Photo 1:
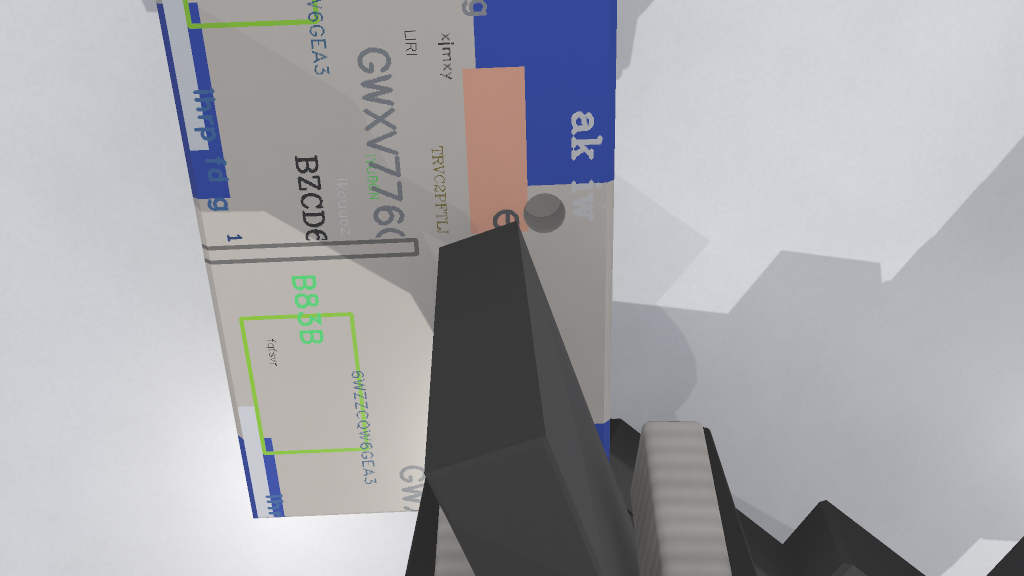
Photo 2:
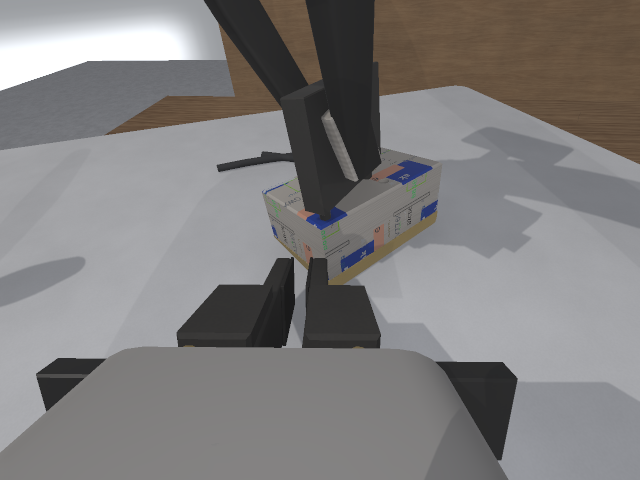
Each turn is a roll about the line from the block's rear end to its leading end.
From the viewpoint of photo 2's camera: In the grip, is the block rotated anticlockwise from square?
yes

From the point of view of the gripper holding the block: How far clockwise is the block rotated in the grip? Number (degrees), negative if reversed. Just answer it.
-20

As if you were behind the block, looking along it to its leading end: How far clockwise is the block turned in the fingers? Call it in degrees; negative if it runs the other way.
-20

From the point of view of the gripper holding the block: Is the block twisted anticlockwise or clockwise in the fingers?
anticlockwise
